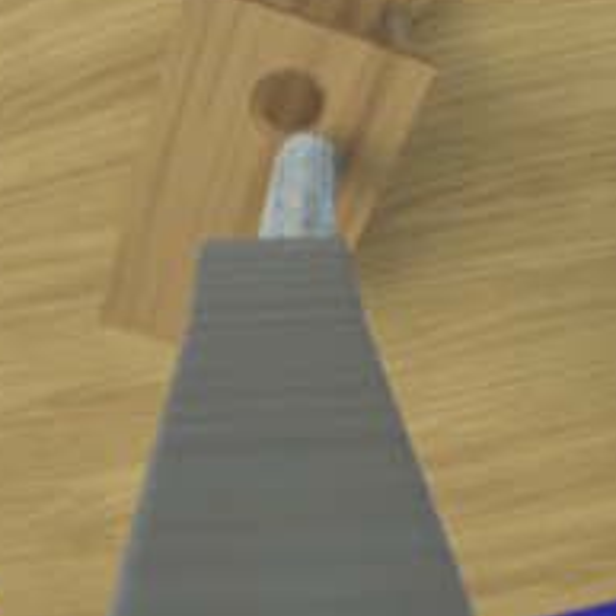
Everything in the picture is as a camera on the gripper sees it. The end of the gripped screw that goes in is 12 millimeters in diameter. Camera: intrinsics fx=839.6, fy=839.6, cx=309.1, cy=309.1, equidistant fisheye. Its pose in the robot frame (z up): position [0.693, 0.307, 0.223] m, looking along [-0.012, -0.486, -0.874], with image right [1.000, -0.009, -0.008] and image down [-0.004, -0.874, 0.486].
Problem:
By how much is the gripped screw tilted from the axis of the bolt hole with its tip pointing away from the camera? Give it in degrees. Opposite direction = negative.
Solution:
3
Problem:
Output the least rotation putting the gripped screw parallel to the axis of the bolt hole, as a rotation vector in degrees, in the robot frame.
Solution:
[3, 0, 0]
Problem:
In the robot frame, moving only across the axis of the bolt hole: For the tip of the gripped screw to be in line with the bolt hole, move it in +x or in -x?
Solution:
-x
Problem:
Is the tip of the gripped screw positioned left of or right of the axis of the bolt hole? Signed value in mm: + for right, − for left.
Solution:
5
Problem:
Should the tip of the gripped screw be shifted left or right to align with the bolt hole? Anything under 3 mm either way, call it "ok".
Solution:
Left
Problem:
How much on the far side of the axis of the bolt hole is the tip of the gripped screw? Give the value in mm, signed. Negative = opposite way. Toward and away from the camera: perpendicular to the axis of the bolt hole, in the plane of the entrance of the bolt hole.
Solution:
7
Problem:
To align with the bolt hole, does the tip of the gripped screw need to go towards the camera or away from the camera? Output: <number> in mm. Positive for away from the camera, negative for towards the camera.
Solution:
-7
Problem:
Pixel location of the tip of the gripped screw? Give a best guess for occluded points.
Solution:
(307, 160)
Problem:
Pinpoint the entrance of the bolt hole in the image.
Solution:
(291, 107)
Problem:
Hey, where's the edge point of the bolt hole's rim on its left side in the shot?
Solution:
(258, 102)
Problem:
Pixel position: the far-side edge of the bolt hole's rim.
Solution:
(286, 136)
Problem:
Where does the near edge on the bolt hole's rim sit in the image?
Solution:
(296, 77)
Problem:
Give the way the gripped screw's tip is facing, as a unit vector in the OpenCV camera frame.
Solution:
[0.06, -0.57, 0.82]
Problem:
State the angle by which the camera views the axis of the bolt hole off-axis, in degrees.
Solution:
25°
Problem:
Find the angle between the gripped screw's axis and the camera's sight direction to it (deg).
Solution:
25°
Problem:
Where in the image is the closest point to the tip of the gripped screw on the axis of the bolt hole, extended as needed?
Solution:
(287, 125)
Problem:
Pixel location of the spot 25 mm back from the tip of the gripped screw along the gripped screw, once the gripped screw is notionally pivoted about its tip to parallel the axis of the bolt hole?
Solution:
(297, 229)
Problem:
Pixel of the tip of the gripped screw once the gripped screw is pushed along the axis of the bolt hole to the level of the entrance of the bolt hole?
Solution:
(310, 140)
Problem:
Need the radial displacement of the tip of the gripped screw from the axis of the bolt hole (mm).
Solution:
8 mm
